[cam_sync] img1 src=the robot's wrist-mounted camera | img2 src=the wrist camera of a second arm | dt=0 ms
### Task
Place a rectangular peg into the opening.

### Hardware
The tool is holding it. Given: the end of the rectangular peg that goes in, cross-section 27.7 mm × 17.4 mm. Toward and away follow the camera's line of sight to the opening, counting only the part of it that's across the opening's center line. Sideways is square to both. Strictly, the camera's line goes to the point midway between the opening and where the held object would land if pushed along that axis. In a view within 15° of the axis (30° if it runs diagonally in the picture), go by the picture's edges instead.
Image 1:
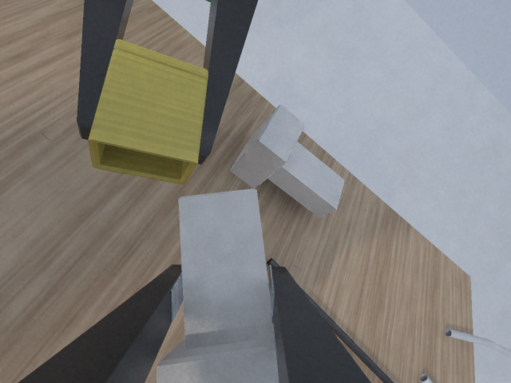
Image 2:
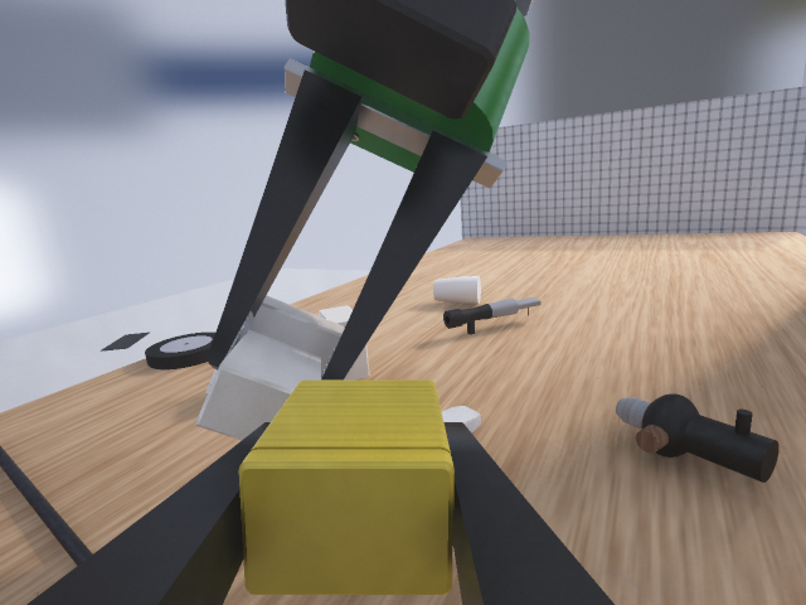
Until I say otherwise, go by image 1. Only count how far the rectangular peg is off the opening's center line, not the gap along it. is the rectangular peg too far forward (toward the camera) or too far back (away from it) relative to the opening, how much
too far back, 4.2 mm
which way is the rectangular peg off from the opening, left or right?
right
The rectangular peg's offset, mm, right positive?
28.6 mm
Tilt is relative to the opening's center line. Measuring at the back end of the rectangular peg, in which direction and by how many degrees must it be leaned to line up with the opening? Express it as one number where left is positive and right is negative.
+10°
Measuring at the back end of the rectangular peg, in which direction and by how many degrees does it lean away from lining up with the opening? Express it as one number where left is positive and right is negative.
-10°
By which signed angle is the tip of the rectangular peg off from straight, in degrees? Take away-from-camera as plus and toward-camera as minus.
-2°
